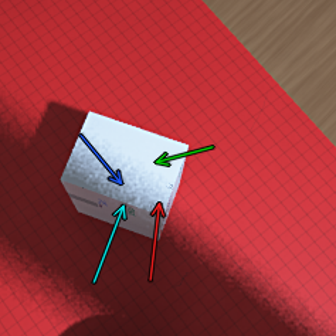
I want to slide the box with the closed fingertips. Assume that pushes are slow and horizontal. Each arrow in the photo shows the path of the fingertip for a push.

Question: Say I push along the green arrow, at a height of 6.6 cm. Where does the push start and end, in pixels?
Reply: From [212, 147] to [156, 162]

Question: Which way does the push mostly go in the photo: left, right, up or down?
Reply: left

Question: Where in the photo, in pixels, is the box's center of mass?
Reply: [127, 182]

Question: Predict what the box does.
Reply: It slides along with almost no turn.
